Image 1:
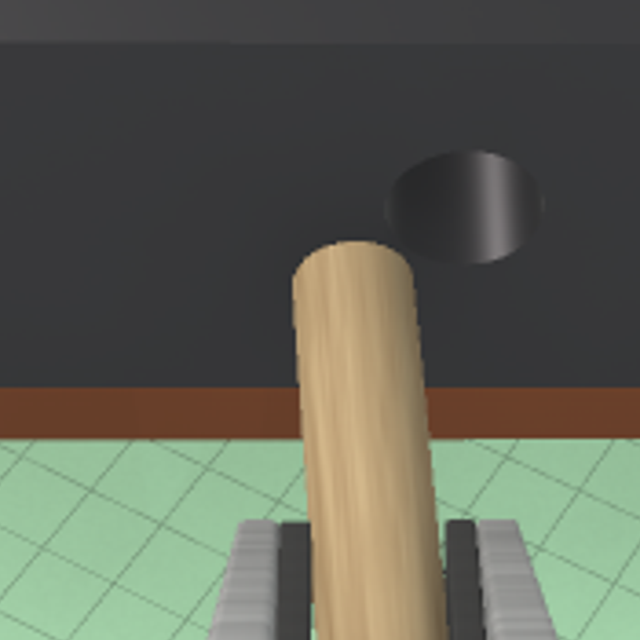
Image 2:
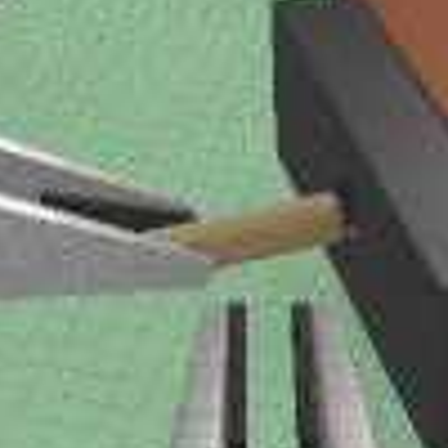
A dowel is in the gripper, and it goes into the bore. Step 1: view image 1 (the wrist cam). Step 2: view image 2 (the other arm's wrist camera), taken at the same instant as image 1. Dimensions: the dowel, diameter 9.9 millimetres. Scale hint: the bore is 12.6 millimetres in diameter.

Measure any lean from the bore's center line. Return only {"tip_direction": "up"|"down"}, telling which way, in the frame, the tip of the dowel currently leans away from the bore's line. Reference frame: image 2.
{"tip_direction": "up"}
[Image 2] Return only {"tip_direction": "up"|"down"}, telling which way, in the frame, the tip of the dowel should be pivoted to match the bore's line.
{"tip_direction": "down"}
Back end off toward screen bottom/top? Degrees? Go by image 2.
Toward screen bottom, 1.9°
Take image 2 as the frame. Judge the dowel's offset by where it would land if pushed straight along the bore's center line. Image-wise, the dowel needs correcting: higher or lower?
Higher
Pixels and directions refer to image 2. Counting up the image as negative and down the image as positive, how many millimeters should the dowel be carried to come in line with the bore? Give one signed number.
-1.2 mm
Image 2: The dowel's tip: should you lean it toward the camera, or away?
toward
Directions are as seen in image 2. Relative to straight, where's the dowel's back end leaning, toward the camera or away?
It's leaning toward the camera.
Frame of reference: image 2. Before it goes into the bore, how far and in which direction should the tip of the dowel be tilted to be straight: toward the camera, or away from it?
2.5° toward the camera
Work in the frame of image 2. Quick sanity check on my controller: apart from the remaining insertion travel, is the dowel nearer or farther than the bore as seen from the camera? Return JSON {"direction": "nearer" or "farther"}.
{"direction": "farther"}
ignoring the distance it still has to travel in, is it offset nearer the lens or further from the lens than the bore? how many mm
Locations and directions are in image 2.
further from the lens, 12.0 mm
